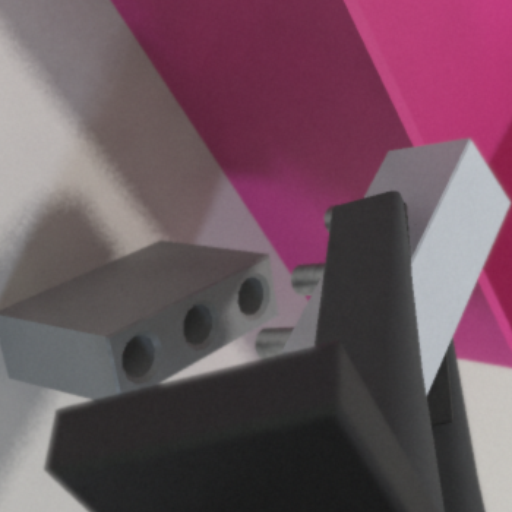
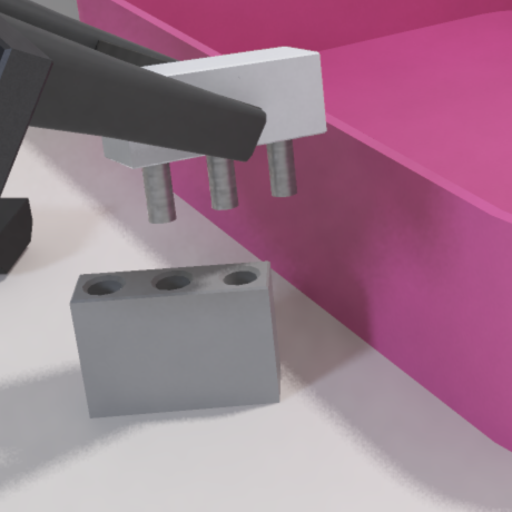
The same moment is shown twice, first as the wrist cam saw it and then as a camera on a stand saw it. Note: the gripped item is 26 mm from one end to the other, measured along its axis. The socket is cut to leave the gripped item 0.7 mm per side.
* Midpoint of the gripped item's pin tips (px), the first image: (302, 280)
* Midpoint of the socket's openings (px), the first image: (201, 325)
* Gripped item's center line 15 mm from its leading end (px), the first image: (381, 274)
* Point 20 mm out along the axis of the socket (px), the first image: (307, 344)
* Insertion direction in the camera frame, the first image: [-0.82, -0.12, 0.55]
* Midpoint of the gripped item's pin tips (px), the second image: (225, 206)
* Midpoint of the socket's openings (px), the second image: (172, 280)
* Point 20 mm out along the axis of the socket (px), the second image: (158, 179)
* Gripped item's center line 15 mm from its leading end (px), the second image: (216, 125)
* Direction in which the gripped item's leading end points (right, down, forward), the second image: [0.05, 0.96, 0.26]
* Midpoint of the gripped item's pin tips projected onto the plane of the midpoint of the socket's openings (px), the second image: (232, 263)
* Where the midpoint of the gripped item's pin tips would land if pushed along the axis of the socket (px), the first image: (242, 271)

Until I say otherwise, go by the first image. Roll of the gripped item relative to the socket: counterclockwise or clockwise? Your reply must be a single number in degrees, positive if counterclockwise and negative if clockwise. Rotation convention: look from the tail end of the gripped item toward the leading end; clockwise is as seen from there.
30

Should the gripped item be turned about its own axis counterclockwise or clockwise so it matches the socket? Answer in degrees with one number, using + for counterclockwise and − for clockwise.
-30

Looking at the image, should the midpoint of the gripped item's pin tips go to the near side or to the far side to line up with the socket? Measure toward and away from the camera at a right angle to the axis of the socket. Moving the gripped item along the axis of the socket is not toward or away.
Near side

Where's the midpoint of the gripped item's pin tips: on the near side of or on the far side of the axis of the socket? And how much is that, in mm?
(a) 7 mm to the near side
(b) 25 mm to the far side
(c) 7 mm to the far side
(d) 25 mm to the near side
c

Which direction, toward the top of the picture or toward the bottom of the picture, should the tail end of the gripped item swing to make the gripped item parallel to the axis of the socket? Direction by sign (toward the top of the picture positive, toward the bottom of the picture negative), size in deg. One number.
-9

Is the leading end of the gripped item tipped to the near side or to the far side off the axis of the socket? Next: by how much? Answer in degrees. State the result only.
6° to the far side

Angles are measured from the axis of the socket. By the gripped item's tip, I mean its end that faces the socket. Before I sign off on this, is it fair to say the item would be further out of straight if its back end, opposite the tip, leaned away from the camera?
No
